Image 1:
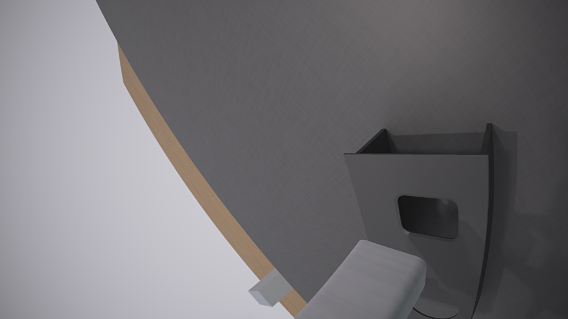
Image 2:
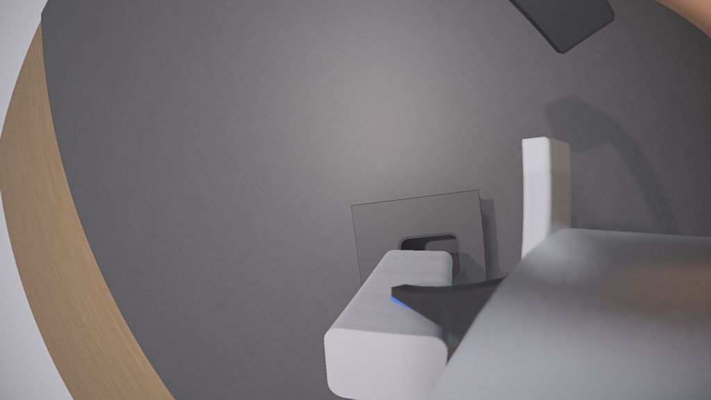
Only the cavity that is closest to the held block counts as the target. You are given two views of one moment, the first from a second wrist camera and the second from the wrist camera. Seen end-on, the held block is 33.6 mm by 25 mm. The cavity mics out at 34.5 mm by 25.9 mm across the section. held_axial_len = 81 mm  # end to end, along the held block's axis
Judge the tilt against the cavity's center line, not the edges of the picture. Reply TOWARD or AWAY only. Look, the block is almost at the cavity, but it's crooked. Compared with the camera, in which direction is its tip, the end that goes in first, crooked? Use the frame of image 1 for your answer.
TOWARD

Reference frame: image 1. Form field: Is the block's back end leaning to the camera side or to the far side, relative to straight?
The back end leans 4° to the far side.

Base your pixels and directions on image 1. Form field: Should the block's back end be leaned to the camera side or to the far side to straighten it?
The back end should be leaned 4° to the camera side.

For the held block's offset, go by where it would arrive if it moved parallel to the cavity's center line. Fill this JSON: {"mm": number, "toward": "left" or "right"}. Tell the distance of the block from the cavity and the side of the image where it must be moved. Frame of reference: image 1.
{"mm": 3.1, "toward": "right"}

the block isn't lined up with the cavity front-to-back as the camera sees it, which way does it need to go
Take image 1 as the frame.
forward, toward the camera

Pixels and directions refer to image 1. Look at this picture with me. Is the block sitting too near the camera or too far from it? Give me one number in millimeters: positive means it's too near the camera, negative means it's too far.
-1.7 mm

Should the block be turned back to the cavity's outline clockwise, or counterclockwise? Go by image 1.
counterclockwise

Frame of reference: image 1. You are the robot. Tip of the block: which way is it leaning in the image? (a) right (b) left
b

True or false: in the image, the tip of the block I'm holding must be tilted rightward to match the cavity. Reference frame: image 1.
True

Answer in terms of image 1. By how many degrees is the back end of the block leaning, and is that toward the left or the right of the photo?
2°, toward the right.
